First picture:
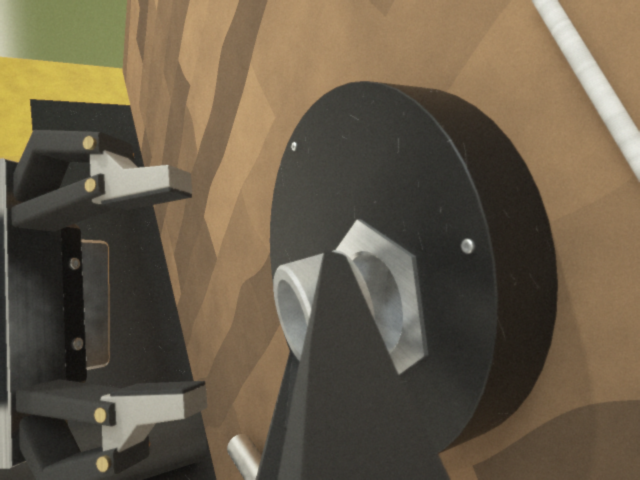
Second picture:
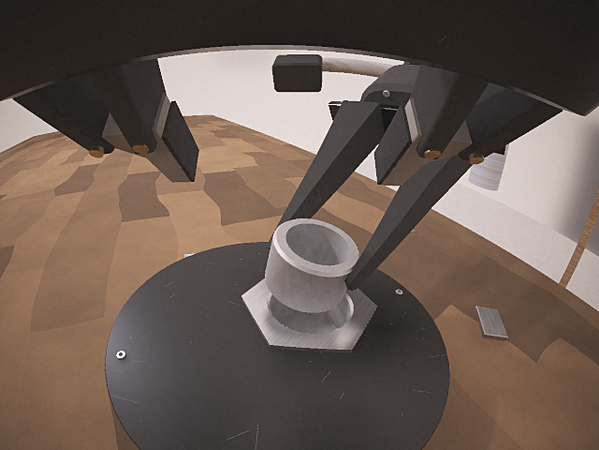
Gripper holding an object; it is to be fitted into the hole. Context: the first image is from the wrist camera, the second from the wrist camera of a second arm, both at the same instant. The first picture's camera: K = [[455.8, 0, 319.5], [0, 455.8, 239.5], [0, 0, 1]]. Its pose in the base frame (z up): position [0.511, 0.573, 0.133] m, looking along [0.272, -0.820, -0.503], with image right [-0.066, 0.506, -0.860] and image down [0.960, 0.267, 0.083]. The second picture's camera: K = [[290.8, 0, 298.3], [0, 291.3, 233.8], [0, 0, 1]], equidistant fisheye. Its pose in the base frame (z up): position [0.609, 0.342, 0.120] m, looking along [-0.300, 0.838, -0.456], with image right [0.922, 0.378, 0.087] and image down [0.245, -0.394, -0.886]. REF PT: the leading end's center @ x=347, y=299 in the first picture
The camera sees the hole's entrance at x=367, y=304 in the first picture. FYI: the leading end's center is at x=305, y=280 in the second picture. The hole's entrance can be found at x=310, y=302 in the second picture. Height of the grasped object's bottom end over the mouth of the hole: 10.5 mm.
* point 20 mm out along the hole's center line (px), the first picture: x=323, y=312
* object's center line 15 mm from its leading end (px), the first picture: x=311, y=311
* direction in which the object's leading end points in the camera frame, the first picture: [0.89, -0.24, 0.38]
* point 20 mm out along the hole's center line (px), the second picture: x=315, y=267
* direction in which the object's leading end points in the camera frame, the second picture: [-0.23, 0.79, 0.56]
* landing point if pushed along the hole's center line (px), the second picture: x=303, y=298
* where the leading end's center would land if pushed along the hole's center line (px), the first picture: x=370, y=294
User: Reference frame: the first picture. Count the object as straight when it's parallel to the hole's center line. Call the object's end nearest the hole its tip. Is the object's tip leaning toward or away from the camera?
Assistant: It's leaning toward the camera.
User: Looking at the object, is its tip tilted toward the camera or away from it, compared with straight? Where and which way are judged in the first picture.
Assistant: toward
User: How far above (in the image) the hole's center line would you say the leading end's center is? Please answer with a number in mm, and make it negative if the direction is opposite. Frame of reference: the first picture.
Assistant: +3
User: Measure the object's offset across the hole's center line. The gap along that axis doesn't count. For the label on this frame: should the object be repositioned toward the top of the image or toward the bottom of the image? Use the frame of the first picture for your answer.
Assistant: Bottom
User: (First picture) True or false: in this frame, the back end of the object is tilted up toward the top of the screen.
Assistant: False
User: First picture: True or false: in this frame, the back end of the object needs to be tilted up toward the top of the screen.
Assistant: True
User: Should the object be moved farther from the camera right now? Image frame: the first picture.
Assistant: Yes
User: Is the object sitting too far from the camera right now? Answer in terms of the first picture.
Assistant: No
